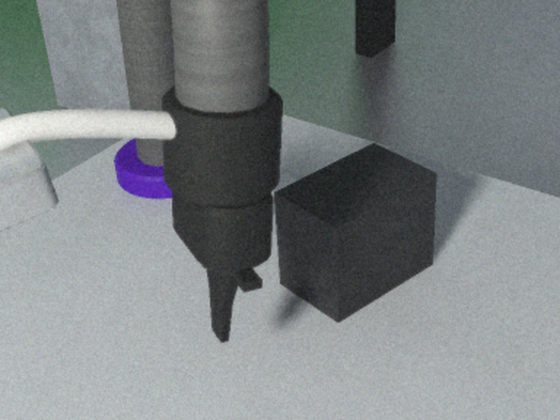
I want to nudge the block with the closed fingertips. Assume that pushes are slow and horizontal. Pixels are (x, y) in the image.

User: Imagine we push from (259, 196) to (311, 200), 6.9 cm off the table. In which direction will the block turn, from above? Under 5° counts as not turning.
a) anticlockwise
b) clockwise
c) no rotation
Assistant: a
